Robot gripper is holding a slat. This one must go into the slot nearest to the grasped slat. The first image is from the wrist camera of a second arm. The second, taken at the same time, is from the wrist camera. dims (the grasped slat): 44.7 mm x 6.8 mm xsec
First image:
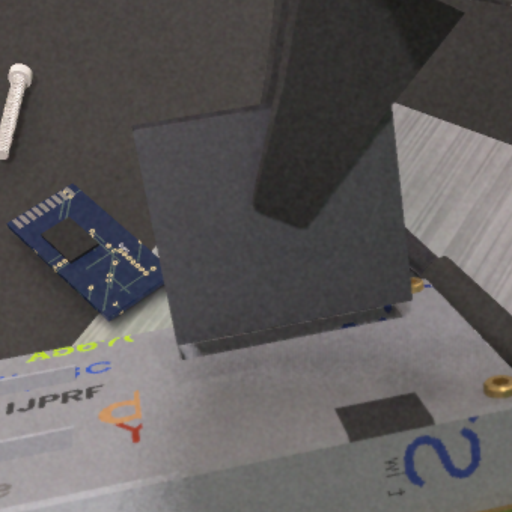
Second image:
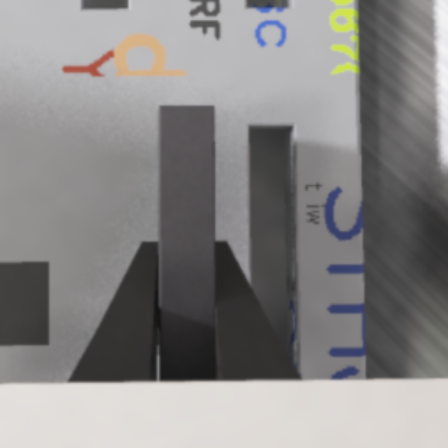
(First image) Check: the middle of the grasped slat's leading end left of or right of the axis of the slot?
right
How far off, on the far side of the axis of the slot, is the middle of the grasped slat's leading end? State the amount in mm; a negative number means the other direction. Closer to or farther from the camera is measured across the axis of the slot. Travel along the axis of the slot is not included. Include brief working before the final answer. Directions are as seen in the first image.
Leading end at x=293, y=317, slot at x=291, y=330
Gap along the axis ≈ 9.1 mm
Pushed straight in, it lands at x=300, y=361
Its miss has a component of 32.1 px towards the camera
Scale that way ≈ 1.9 px/mm
Offset = 32.1 / 1.9 = 16.9 mm
=> -16.9
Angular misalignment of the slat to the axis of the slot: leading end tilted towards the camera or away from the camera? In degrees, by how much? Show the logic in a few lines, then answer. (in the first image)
Leading end at x=293, y=317
30 mm back along its center line: x=268, y=158
If it were straight, that would be at x=270, y=159
The difference has a component of 1.3 px away from the camera
At about 1.23 px/mm, that's 1.3 / 1.23 = 1.1 mm
Its rear end leans asin(1.1 / 30) = 2° that way, so its leading end points towards the camera
=> 2° towards
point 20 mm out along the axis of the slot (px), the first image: x=277, y=237
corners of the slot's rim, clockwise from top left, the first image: x=178, y=345, x=394, y=303, x=404, y=316, x=182, y=359
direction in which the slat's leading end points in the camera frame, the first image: [0.13, 0.90, 0.41]
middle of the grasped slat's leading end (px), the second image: x=178, y=255
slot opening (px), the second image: x=273, y=254
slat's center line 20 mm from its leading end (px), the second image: x=182, y=272
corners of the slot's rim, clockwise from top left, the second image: x=248, y=125, x=294, y=125, x=299, y=386, x=252, y=387
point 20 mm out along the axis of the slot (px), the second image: x=288, y=270
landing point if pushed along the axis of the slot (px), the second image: x=179, y=249
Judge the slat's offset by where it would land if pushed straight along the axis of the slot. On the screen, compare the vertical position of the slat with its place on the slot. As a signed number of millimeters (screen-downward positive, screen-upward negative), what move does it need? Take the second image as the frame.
+1.0 mm
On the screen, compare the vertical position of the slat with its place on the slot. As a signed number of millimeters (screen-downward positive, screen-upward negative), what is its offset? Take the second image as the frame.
-1.0 mm
